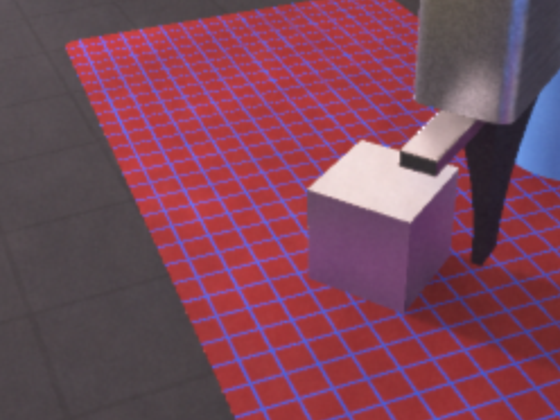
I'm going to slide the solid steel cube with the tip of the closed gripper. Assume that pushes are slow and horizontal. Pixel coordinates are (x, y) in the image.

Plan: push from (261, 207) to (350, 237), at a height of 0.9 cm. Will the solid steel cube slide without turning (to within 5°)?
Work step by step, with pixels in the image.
In the image, it goes mostly right.
The center of mass is at (381, 224). Projected to the push's height, it's at (380, 247).
The push's line passes through the center of mass.
Pushing right, through the center of mass, slides it with almost no turn.
Answer: Yes.
